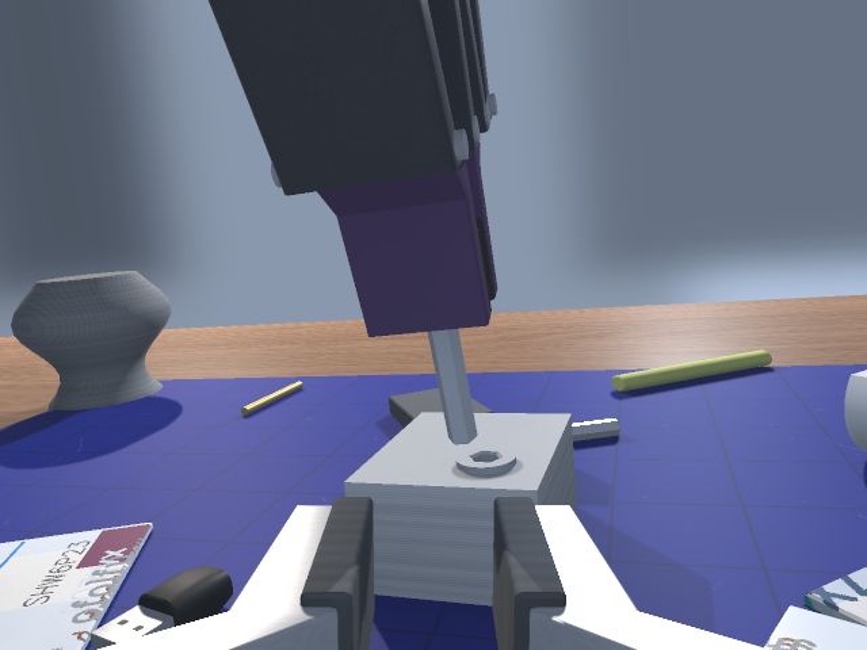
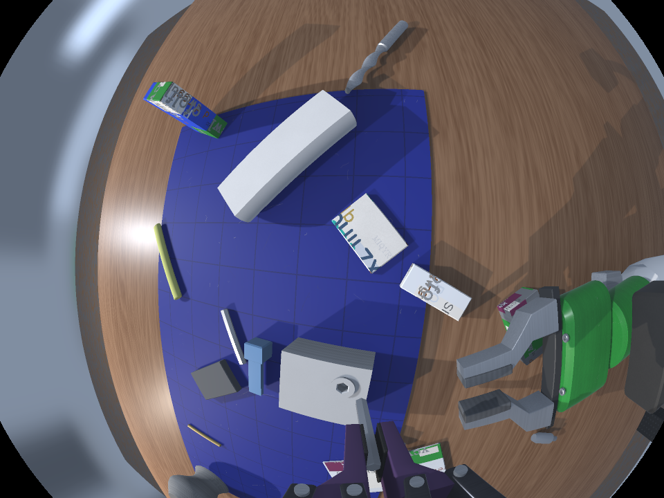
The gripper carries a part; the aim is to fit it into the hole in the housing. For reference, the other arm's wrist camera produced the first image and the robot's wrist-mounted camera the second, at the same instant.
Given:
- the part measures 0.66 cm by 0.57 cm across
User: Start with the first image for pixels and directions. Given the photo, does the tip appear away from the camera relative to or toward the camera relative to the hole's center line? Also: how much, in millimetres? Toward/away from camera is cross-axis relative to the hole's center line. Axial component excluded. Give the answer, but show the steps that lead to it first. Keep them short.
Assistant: The first image: tip at [463, 438], hole at [485, 456]
The second image: tip at [360, 401], hole at [342, 388]
Let g be the gap along the axis, d the offset away from the first image's camera, and s the offset to the right in the first image
s ≈ -4.8 mm
In the first image it looks 4.3 mm out along the axis: 0.94 g + 0.34 d + 0.01 s = 4.3
In the second image it looks 12.3 mm across the axis (right is positive): -0.89 d - 0.45 s = 12.3
Solving: g = 8.7 mm, d = -11.4 mm
Answer: Toward, 11.4 mm
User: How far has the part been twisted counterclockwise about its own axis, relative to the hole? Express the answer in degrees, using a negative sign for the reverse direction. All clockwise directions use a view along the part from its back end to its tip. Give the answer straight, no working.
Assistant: 7
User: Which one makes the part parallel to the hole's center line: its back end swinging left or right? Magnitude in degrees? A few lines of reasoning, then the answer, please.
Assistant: Tip at [463, 438]
20 mm back along its center line: [447, 357]
If it were straight, that would be at [455, 349]
The difference has a component of 8.1 px left
At about 4.69 px/mm, that's 8.1 / 4.69 = 1.7 mm
Its back end leans asin(1.7 / 20) = 5° that way, so its tip points right
Answer: Right, 5°
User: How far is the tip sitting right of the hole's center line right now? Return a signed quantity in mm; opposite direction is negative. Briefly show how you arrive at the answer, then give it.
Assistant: Tip at [463, 438], hole at [485, 456]
Gap along the axis ≈ 8.7 mm
Pushed straight in, it lands at [466, 475]
Its miss has a component of 20.8 px left
Scale that way ≈ 4.35 px/mm
Offset = 20.8 / 4.35 = 4.8 mm
Answer: -4.8
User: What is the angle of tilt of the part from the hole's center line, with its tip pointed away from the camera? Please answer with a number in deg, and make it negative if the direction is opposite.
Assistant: 13
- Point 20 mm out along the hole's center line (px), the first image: [479, 374]
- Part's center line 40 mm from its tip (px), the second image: [370, 455]
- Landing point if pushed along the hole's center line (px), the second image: [362, 393]
